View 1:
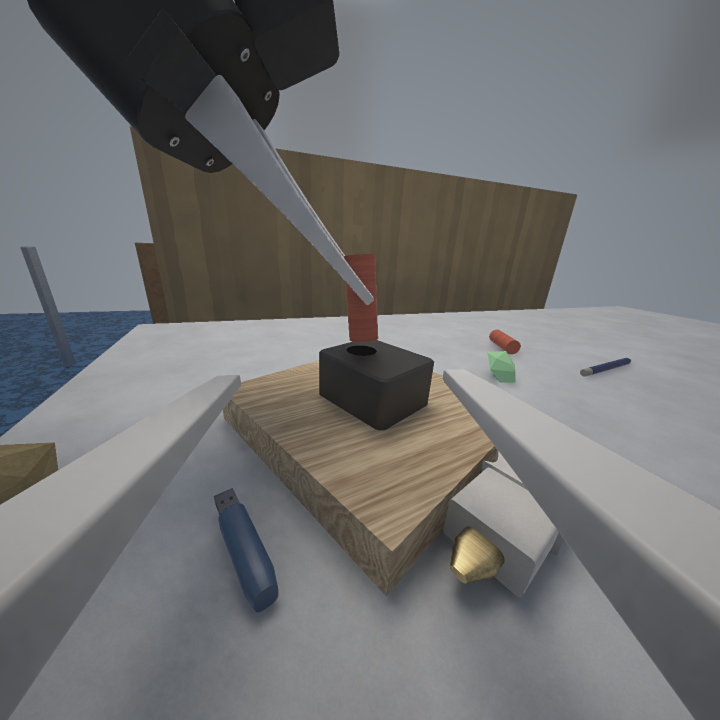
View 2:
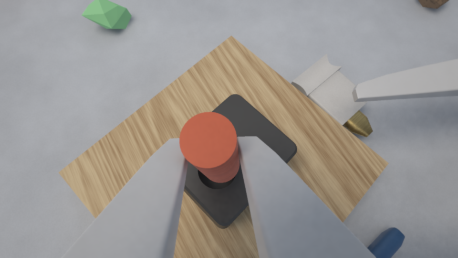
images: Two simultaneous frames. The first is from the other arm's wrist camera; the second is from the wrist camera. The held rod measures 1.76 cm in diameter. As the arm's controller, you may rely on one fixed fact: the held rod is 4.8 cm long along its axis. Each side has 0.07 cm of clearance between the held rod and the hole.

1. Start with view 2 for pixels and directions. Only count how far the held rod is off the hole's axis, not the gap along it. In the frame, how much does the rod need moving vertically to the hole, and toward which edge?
1.0 mm, toward the bottom edge

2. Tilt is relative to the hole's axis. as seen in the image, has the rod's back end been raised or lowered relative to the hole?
it's been lowered.

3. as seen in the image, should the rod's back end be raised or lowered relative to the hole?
it should be raised.

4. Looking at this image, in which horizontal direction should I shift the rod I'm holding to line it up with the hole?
To the left.

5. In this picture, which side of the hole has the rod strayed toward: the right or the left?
It has strayed toward the right.
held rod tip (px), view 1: [363, 339]
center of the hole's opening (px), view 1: [361, 350]
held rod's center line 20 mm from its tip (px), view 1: [362, 305]
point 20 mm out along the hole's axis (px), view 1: [363, 318]
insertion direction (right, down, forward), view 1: [-0.05, 0.92, 0.38]
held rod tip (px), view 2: [220, 163]
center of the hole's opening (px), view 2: [217, 169]
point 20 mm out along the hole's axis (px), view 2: [217, 158]
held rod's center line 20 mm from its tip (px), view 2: [216, 155]
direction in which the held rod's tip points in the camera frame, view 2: [0.06, 0.28, 0.96]
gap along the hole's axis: 7.9 mm
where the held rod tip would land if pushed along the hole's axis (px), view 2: [220, 167]
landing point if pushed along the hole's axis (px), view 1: [363, 351]

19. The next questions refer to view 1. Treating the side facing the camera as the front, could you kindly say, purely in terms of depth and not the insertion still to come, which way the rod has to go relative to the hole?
Toward the back

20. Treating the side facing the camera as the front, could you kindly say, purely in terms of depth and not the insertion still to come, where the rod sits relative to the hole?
In front of it
